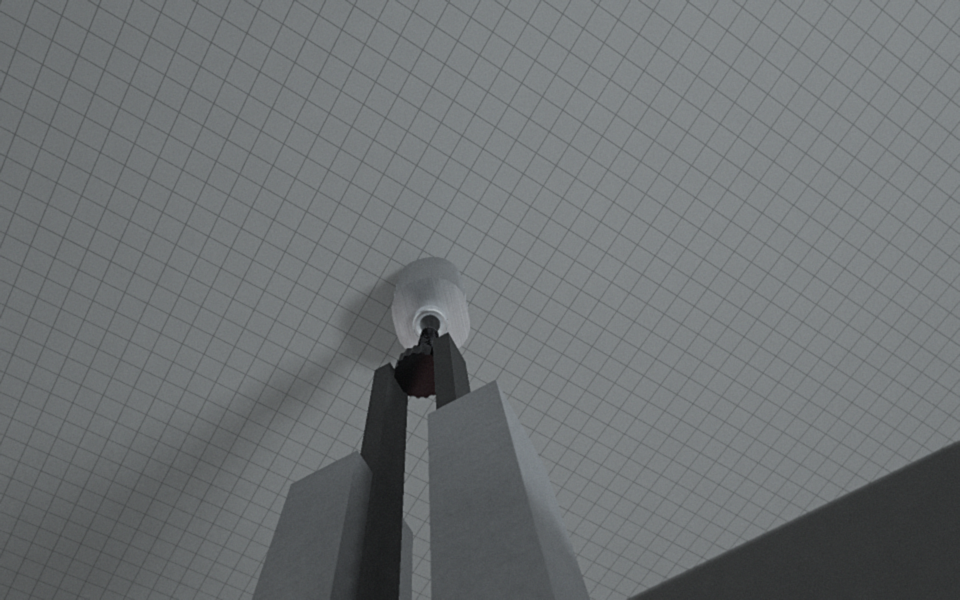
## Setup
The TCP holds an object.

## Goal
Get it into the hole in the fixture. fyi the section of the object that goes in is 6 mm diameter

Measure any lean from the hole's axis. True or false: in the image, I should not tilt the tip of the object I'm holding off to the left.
False

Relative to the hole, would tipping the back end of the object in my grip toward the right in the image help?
Yes

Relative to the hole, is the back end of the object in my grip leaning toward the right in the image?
No

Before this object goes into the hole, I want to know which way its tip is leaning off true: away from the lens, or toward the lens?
Toward the lens

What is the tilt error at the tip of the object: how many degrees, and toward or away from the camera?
3° toward the camera

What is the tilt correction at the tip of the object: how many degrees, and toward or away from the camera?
3° away from the camera
